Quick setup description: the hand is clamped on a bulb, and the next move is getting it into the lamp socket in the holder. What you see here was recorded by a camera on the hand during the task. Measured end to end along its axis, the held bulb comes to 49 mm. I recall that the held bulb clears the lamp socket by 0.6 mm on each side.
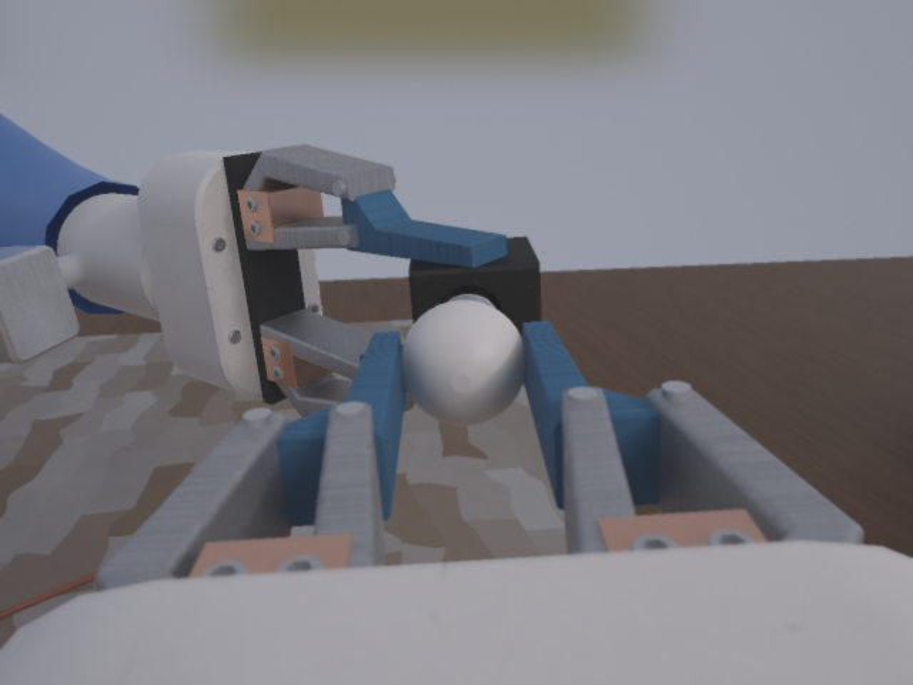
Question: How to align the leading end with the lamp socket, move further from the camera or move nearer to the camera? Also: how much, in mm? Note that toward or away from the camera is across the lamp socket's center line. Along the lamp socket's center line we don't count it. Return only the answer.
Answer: 0 mm

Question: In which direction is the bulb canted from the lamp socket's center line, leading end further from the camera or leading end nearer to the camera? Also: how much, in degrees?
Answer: Further, 4 degrees

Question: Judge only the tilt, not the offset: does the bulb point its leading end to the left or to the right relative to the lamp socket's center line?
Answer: Right

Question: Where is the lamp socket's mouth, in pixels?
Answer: (469, 316)

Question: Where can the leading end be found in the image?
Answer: (468, 323)

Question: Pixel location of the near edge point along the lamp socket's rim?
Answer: (466, 285)

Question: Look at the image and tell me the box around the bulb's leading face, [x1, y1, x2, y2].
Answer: [440, 295, 497, 350]

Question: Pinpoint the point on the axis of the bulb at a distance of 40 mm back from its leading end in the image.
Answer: (462, 369)

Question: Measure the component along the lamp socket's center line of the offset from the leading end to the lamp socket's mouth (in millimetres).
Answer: 6 mm

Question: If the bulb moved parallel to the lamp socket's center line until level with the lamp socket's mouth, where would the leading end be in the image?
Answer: (468, 315)
